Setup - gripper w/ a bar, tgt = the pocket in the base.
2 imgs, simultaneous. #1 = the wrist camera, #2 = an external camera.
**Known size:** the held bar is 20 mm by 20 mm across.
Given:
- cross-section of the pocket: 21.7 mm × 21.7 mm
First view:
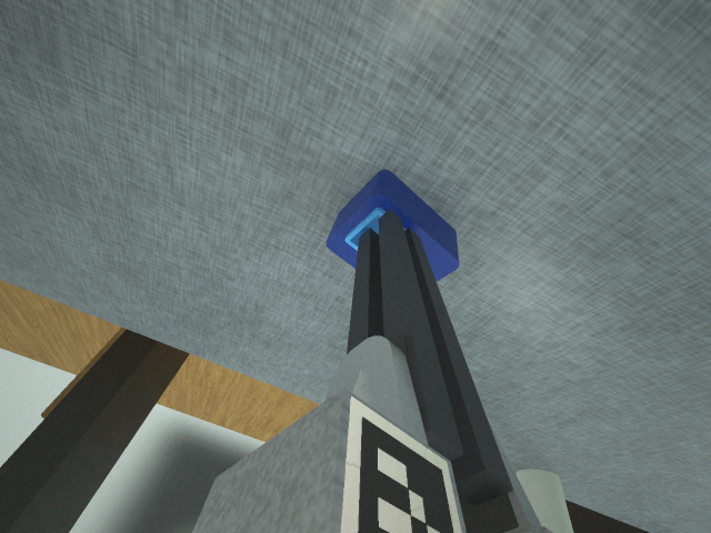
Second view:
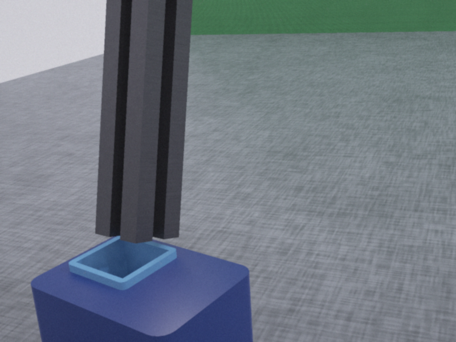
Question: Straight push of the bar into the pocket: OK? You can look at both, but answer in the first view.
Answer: Not yet. Tilt the bar's rear end 6° to the left and 16° further from the camera, pivoting on its tip. Roll it 3° anticlockwise, as seen from its rear end. Move the bar 4.1 mm to the left and 6.7 mm further from the camera. Then slide it straight in.
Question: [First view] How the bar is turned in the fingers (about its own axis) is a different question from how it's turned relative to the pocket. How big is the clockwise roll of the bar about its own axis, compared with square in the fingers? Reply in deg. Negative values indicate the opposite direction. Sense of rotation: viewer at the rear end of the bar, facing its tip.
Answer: 0
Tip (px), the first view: (389, 237)
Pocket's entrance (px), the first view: (379, 241)
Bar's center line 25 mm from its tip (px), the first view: (392, 261)
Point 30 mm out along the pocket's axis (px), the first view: (370, 284)
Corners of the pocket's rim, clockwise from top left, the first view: (349, 240), (378, 214), (411, 242), (381, 264)
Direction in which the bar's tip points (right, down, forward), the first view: [0.05, -0.46, 0.88]
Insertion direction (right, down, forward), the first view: [0.19, -0.67, 0.72]
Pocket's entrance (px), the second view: (122, 256)
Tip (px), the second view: (137, 235)
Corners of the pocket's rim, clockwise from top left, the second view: (75, 262), (123, 236), (169, 250), (122, 278)
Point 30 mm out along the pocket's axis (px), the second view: (111, 171)
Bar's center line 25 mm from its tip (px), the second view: (141, 162)
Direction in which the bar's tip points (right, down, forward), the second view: [-0.06, 1.00, 0.07]
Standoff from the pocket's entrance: 4.2 mm
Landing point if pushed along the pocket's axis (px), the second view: (138, 246)
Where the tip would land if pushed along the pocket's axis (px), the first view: (390, 232)
